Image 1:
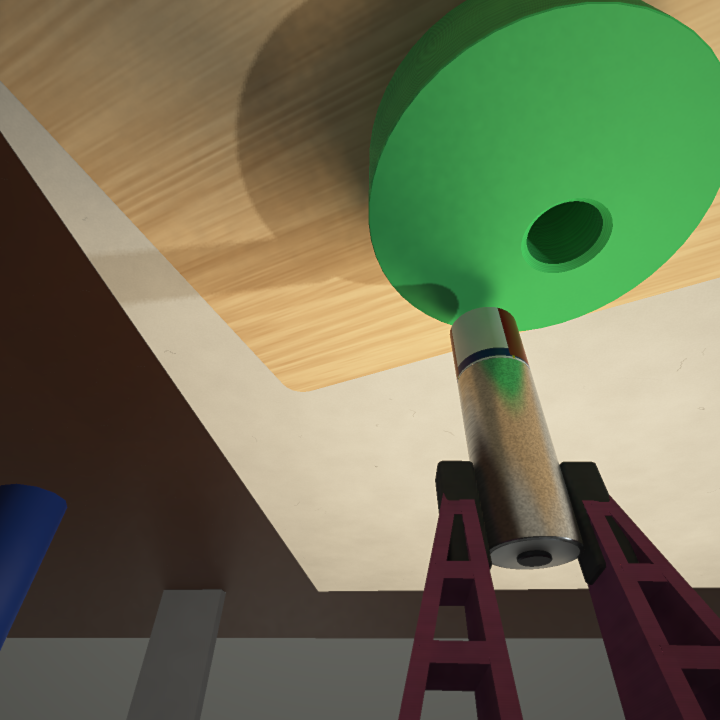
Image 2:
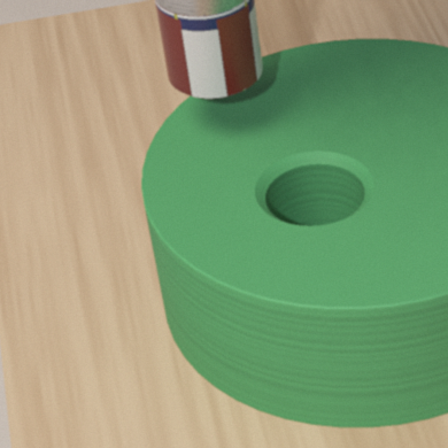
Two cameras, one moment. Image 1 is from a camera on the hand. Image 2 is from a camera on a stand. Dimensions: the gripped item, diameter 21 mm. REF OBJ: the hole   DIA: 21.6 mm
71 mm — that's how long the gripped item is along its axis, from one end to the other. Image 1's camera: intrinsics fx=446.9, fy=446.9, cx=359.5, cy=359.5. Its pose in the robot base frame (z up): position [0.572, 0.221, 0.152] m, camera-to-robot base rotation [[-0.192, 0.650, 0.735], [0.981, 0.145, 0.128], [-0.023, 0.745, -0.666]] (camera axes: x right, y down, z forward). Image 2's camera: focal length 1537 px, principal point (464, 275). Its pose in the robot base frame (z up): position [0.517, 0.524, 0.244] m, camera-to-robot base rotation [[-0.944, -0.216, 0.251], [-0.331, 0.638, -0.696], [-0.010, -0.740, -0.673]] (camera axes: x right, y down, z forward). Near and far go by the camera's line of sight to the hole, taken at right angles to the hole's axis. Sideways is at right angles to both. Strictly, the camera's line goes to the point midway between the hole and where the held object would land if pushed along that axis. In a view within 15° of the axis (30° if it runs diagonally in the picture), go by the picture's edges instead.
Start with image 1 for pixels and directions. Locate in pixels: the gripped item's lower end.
(482, 330)

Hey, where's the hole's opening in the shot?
(565, 238)

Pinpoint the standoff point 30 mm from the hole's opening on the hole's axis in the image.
(599, 305)

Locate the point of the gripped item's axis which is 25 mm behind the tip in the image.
(496, 391)

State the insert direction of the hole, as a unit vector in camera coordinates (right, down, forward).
[0.02, -0.75, 0.67]

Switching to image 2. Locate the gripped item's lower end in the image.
(215, 71)

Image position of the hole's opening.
(314, 187)

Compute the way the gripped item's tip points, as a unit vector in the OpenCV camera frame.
[0.01, 0.74, 0.67]

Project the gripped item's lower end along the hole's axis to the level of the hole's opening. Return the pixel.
(222, 119)

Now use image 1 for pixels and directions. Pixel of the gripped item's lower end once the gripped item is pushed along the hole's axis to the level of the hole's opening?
(476, 303)

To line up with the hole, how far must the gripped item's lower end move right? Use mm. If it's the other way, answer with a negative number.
31.3

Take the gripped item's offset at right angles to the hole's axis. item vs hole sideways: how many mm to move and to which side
31.3 mm, right

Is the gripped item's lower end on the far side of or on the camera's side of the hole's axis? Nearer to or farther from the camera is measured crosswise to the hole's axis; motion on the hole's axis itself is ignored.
Far side

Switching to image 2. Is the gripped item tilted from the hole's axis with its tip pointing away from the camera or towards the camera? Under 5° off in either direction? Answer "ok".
ok

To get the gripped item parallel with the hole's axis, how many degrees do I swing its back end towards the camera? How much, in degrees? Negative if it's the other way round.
0
